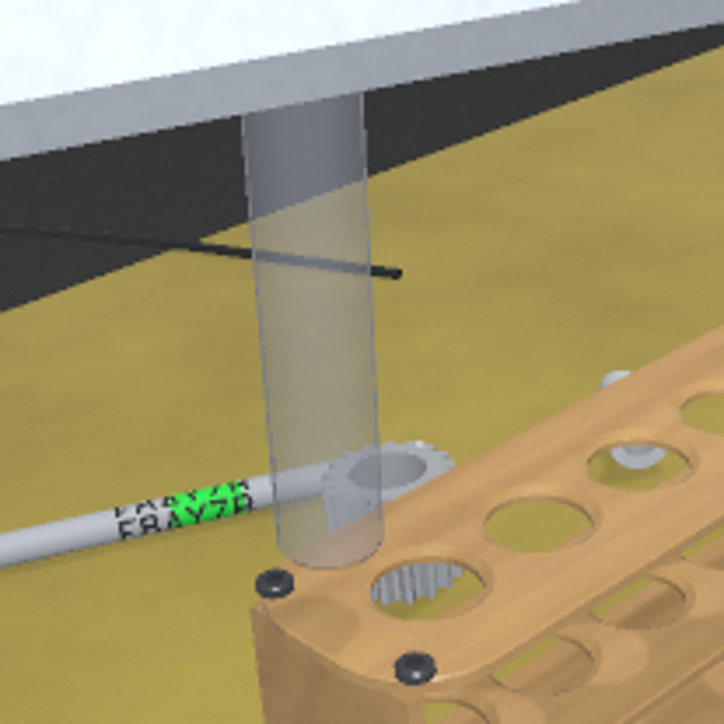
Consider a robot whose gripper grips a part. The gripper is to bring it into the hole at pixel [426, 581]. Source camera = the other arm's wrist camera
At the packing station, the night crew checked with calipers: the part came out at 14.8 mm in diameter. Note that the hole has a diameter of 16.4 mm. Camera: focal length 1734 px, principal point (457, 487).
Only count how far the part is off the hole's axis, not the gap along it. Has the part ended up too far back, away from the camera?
No
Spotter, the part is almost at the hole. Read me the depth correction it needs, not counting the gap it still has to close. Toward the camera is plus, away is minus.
-2.1 mm
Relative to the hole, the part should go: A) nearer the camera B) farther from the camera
B
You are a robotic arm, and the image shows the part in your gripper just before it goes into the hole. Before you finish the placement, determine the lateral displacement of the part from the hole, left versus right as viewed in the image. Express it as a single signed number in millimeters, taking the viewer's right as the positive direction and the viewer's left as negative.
-13.1 mm
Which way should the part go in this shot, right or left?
It should go right.
